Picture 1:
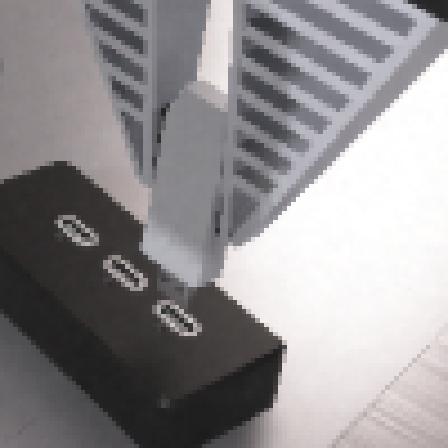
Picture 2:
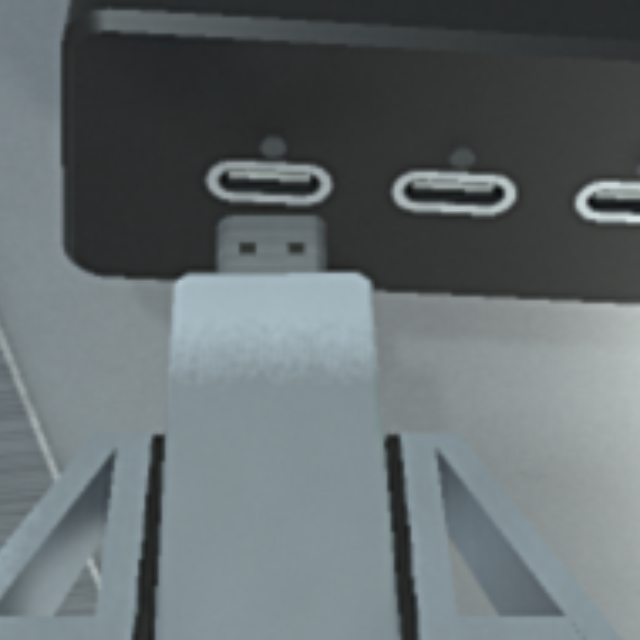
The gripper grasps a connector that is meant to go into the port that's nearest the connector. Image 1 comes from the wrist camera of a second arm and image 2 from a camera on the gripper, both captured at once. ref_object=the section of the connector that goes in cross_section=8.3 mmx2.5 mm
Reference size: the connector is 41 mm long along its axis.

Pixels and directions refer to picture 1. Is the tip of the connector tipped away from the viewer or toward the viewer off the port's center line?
Toward

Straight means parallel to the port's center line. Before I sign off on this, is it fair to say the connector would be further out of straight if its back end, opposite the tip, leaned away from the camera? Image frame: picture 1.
Yes

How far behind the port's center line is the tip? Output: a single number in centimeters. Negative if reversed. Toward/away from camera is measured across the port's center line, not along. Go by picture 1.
-0.10

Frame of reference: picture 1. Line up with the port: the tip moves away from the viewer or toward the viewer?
Away

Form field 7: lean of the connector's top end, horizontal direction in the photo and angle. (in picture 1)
Right, 3°

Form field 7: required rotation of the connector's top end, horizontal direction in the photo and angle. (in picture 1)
Left, 3°

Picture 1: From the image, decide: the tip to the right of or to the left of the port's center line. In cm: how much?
Left, 0.11 cm

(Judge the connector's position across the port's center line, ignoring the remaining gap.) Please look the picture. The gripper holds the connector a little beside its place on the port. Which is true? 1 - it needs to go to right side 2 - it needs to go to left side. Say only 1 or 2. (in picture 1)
1

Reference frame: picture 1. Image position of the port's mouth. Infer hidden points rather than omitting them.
(177, 319)

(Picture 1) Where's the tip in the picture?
(174, 296)

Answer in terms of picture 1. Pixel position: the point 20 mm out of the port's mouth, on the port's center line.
(189, 232)

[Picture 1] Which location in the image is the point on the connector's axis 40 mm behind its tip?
(213, 101)

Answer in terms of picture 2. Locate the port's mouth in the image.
(269, 182)

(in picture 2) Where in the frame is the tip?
(271, 223)

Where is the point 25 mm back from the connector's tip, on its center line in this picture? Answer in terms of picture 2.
(275, 544)

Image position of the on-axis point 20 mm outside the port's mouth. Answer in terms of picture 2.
(268, 389)

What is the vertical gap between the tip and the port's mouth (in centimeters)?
0.59 cm

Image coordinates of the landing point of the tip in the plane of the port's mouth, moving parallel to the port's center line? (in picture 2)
(271, 169)

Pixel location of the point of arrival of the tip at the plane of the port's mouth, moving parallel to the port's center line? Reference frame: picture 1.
(170, 321)
